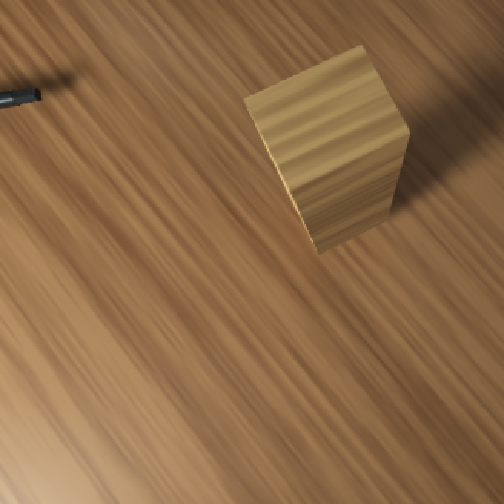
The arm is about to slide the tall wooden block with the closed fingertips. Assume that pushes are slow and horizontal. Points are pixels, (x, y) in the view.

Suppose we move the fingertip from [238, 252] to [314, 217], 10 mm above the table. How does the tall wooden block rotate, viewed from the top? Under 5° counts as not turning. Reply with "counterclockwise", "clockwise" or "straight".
straight
